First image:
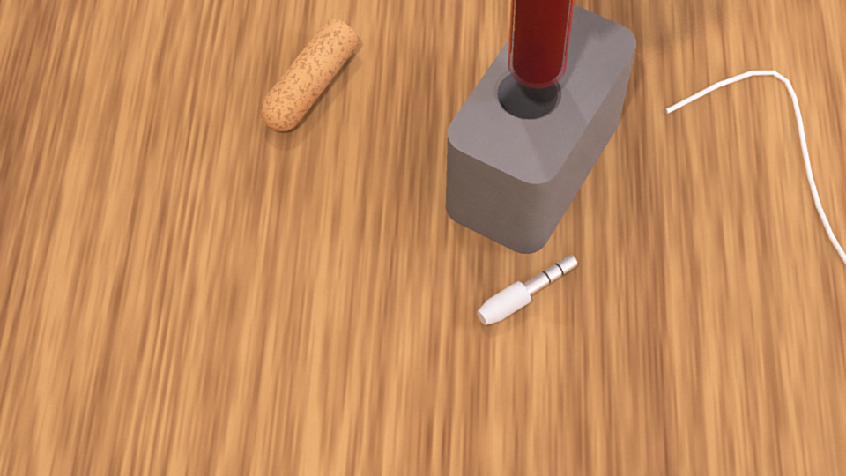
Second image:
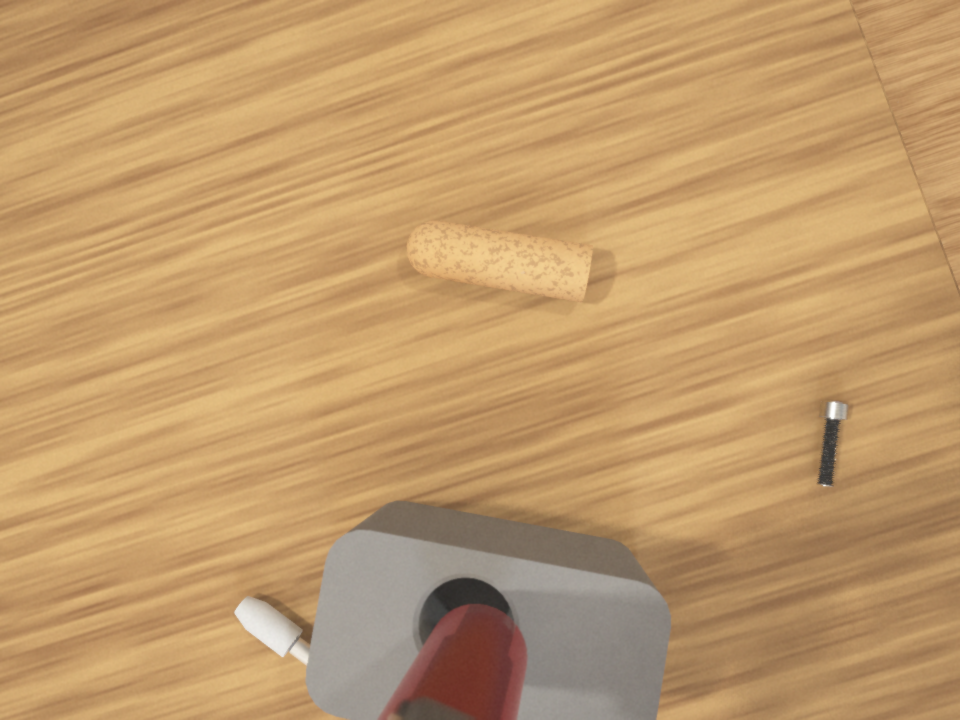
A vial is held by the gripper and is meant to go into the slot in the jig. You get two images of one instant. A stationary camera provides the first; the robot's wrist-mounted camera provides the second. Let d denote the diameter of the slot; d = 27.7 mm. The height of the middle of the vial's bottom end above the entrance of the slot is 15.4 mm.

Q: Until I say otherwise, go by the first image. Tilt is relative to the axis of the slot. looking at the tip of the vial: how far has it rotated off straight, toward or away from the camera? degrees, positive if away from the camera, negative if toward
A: +3.7°
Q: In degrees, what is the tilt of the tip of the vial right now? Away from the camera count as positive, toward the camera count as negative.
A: +3.7°
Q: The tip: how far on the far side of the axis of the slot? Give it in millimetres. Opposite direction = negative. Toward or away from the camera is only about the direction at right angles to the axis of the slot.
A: +4.0
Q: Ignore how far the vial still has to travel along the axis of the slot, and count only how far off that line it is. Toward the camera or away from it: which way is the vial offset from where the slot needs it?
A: Away
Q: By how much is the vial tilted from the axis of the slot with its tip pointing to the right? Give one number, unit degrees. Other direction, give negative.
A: +1.1
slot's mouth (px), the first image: [527, 92]
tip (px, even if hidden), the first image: [537, 65]
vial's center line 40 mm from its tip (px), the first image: [541, 10]
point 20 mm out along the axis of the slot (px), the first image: [530, 65]
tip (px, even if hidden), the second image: [478, 653]
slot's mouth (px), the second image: [465, 627]
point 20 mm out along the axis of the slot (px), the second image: [459, 652]
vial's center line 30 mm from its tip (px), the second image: [460, 699]
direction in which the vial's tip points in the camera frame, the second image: [0.13, 0.06, 0.99]
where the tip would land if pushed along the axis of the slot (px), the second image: [481, 634]
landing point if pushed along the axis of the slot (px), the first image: [534, 85]
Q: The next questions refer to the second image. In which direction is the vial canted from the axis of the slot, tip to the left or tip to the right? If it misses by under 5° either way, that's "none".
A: none
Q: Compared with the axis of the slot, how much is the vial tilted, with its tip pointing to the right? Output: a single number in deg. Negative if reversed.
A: +3.8
